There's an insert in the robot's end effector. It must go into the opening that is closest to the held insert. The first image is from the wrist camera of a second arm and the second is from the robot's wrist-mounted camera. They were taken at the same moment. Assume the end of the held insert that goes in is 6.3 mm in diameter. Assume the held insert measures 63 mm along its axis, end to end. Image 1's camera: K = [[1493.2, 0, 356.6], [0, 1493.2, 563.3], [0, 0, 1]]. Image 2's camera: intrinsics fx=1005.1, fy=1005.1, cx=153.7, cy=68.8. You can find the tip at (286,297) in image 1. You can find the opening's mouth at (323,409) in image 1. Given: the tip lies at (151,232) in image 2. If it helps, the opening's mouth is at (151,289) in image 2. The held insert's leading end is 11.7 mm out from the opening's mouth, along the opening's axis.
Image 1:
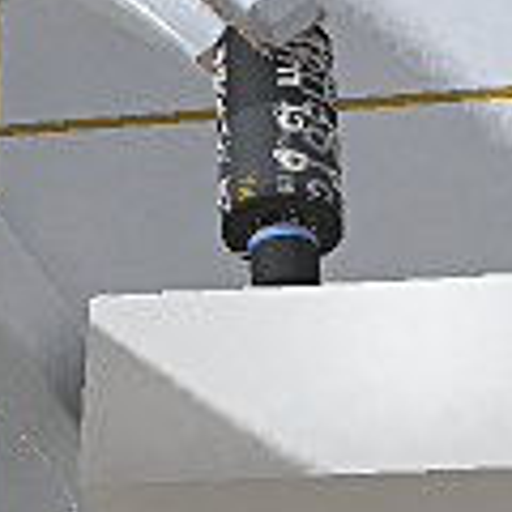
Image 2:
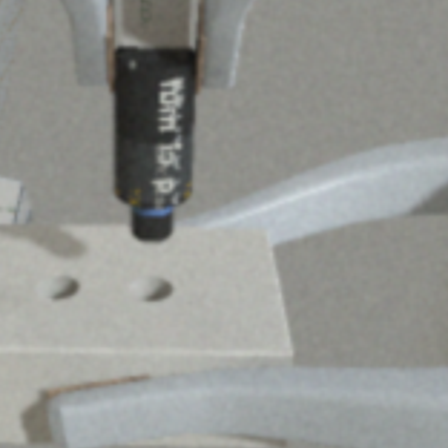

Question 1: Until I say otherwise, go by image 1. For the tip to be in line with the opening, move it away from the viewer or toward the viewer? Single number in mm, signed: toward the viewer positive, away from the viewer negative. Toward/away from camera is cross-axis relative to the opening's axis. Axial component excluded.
0.5
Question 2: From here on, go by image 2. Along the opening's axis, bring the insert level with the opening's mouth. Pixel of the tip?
(150,301)
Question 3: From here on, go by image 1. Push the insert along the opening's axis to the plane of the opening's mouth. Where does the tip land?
(285,411)
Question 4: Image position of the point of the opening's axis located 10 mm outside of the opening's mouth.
(323,310)
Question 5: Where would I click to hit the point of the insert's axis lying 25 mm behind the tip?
(274,76)
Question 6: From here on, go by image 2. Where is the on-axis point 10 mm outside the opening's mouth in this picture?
(152,231)
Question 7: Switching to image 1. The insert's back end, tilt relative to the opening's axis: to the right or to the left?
left
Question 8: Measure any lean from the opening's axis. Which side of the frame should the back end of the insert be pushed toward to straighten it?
Right
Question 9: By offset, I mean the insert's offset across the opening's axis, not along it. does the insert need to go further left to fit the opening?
no
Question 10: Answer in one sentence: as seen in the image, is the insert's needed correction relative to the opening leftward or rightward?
Its needed correction is rightward.
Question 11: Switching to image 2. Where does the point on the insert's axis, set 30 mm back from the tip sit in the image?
(155,40)
